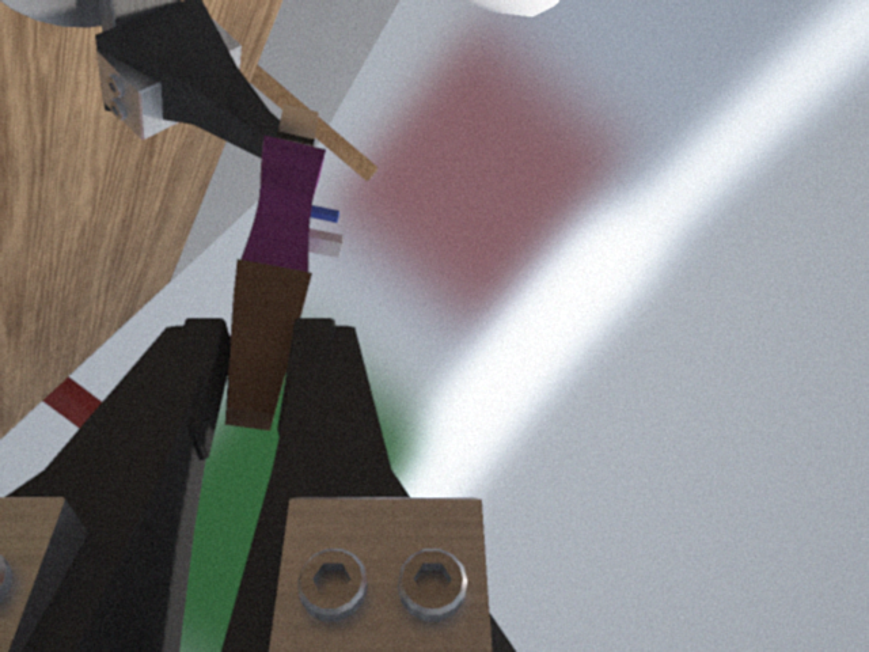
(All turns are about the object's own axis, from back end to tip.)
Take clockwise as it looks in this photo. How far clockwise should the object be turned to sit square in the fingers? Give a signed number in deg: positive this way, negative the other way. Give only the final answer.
-16
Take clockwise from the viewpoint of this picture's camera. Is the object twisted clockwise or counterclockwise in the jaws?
clockwise
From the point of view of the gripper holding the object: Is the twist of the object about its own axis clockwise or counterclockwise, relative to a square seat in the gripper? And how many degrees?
16 degrees clockwise
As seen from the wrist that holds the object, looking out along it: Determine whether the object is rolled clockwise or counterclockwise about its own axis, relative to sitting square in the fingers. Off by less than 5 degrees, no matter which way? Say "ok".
clockwise
